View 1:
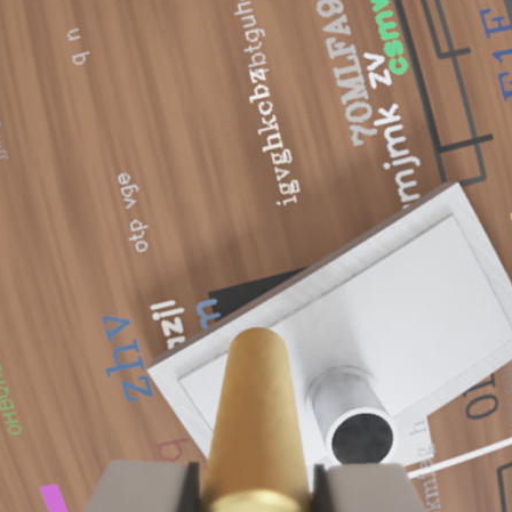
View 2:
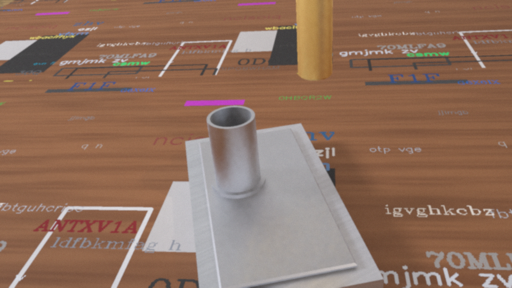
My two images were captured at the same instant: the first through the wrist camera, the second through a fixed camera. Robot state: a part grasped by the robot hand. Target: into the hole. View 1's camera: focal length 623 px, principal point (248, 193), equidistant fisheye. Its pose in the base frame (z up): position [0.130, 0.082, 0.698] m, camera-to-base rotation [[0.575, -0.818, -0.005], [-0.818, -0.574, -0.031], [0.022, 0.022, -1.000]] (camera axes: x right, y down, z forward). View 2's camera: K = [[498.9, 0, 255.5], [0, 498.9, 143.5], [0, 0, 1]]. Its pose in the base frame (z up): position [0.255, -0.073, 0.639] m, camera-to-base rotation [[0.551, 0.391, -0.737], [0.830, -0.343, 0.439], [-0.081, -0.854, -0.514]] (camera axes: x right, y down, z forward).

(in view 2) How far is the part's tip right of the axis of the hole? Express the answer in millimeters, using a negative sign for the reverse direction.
36.9
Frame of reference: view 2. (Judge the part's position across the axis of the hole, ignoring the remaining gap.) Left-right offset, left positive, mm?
-36.9 mm
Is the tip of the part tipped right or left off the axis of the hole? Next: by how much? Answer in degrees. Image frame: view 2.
Left, 0.9 degrees
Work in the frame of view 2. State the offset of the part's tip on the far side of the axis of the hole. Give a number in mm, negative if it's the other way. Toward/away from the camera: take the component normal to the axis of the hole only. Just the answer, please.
16.6
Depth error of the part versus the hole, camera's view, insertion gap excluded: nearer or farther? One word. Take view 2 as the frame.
farther
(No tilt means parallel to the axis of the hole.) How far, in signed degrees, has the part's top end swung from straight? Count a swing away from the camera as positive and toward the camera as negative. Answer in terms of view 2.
+2.2°
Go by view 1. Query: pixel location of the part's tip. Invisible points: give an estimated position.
(257, 355)
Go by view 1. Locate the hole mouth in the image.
(362, 441)
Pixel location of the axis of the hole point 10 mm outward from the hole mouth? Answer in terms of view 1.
(370, 456)
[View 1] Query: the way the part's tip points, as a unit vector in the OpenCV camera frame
[0.02, -0.02, 1.00]
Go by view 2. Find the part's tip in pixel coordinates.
(315, 74)
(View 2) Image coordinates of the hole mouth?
(230, 116)
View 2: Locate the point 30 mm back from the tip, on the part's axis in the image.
(314, 5)
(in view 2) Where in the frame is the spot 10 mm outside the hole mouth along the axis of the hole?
(228, 95)
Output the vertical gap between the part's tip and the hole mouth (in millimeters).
8.7 mm
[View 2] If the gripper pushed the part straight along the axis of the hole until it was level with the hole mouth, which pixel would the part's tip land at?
(315, 93)
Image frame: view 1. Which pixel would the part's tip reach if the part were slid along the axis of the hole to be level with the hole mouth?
(256, 345)
